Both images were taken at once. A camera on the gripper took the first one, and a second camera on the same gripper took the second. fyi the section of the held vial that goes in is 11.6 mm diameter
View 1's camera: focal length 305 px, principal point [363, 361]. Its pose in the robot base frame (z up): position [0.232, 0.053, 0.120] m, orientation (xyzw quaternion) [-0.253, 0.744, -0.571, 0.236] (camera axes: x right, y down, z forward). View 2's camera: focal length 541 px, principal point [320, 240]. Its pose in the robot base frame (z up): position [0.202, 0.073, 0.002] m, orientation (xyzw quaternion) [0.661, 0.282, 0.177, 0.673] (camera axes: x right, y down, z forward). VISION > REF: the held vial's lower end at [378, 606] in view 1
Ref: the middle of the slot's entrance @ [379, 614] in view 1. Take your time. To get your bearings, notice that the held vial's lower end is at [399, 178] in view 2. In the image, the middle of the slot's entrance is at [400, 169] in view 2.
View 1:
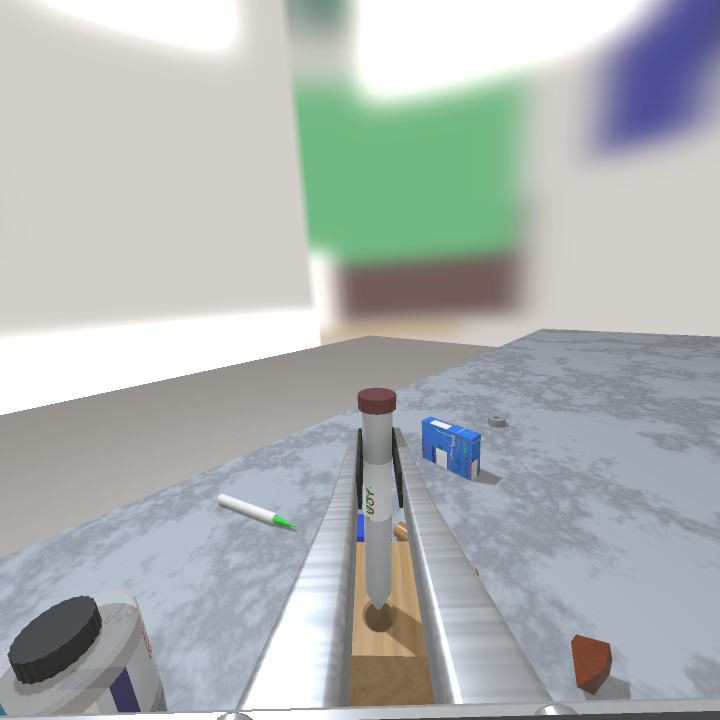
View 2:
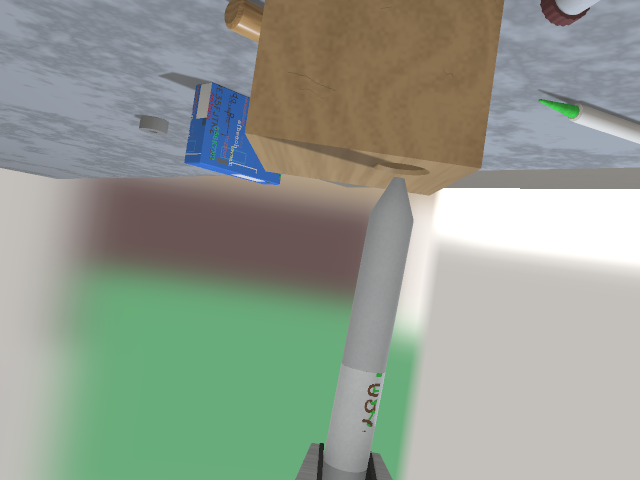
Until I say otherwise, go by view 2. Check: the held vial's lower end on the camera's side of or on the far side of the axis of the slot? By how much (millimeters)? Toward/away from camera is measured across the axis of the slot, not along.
Far side, 1.9 mm
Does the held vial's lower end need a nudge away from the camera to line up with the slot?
No
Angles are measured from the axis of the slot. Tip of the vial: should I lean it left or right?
Left.
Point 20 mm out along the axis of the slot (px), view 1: [377, 578]
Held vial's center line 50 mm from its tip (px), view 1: [377, 512]
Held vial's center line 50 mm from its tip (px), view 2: [363, 364]
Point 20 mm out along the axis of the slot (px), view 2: [389, 244]
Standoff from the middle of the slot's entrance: 2.1 mm
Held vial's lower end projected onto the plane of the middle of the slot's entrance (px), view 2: [400, 170]
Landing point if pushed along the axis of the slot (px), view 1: [378, 609]
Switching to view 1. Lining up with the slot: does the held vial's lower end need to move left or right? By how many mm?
Right, 0.2 mm
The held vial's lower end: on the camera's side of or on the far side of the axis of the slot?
Far side
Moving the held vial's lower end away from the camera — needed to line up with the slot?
No
